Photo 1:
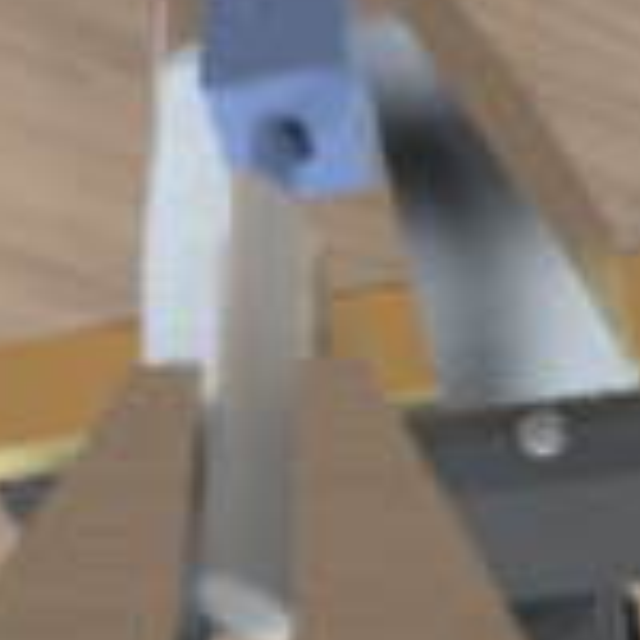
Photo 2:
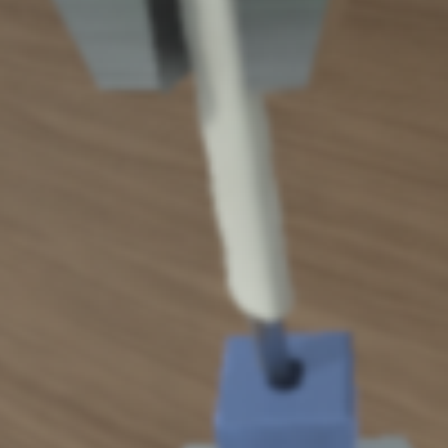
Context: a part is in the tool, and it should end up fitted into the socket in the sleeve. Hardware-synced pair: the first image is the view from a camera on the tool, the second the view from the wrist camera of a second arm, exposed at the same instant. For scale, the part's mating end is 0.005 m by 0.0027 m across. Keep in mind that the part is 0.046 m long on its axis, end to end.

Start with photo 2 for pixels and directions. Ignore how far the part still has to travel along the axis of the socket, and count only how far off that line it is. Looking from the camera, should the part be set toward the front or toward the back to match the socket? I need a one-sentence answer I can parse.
It should be set toward the front.

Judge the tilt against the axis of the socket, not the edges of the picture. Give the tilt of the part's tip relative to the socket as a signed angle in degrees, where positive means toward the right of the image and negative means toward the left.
+2°

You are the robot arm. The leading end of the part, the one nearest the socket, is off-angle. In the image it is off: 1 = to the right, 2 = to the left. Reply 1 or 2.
1

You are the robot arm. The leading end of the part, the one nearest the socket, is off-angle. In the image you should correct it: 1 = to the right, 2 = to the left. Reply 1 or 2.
2

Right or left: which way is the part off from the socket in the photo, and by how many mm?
Left, 1 mm

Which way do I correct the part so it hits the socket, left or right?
right

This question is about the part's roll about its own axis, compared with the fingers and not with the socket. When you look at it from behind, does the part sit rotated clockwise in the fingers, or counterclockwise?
counterclockwise

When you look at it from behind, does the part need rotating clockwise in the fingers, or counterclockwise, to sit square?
clockwise
